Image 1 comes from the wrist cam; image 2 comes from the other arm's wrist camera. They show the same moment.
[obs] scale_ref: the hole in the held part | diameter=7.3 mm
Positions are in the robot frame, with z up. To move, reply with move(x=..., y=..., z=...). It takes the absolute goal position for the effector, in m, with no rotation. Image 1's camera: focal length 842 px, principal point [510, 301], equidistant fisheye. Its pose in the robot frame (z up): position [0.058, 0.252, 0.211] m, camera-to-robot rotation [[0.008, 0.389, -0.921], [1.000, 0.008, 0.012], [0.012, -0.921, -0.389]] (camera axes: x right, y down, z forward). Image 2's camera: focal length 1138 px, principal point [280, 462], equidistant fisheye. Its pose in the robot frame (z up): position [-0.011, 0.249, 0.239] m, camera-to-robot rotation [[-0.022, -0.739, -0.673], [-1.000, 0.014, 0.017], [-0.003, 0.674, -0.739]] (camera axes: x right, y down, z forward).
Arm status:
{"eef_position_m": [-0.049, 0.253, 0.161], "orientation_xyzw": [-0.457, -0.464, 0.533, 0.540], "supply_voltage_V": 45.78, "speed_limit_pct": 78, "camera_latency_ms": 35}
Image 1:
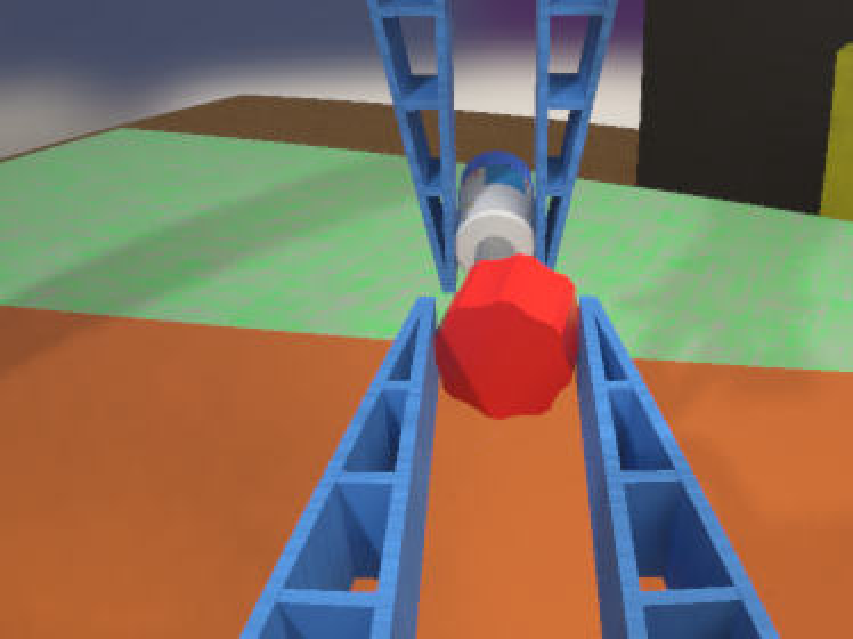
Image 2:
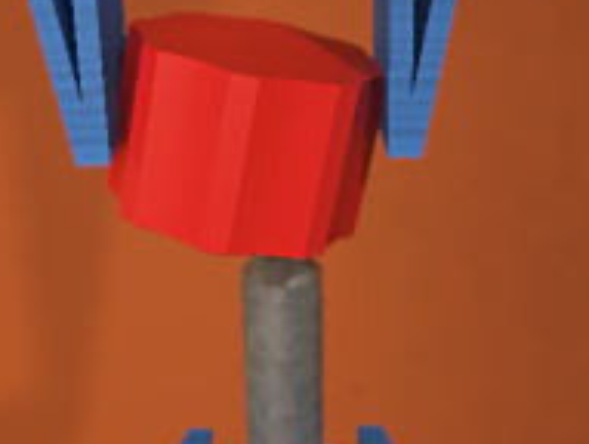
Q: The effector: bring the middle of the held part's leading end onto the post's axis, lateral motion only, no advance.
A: move(x=-0.050, y=0.249, z=0.156)
